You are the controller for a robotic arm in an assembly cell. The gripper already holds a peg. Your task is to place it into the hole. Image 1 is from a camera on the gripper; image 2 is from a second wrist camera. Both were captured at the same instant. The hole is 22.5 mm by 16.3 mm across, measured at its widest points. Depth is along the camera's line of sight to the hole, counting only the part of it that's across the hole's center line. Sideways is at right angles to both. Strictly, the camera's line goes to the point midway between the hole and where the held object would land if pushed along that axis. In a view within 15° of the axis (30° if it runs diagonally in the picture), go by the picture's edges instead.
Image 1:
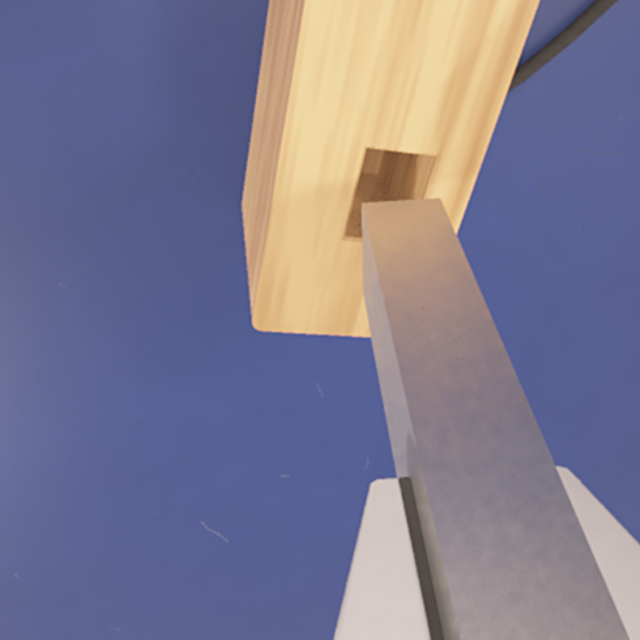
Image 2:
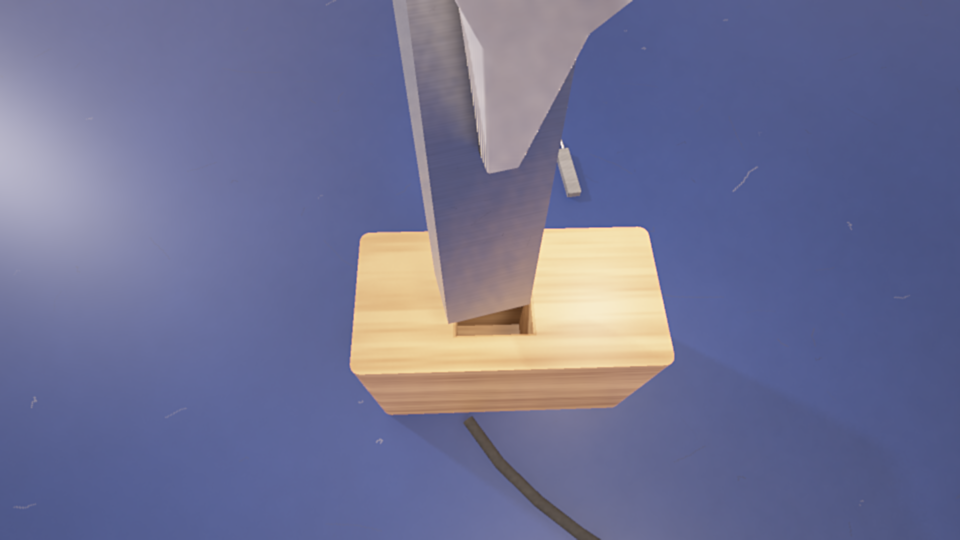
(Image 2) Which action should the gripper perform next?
Tilt the peg's tail end 4° toward the camera, pivoting on its tip. Turn it 13° clockwise, as seen from its tail end. Shift the peg 3.8 mm right. Then push it straight in.

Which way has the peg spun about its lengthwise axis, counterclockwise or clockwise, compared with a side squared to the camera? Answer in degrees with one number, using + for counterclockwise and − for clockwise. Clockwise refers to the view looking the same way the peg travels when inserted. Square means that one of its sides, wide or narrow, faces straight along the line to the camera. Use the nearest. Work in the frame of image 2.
+16
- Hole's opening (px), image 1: (390, 199)
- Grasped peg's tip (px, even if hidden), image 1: (399, 244)
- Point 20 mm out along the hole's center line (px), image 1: (412, 246)
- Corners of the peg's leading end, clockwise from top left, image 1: (365, 204), (435, 199), (429, 281), (365, 285)
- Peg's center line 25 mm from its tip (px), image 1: (420, 318)
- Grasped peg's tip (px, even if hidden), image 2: (481, 289)
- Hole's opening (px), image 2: (493, 308)
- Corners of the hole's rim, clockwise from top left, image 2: (454, 283), (529, 281), (534, 333), (455, 335)
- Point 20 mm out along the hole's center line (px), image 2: (496, 278)
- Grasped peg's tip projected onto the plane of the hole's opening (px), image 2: (480, 307)
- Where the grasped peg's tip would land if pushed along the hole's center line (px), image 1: (385, 213)

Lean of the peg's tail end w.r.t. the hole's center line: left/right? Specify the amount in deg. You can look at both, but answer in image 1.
4° left

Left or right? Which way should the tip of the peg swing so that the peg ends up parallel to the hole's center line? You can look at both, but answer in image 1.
Left
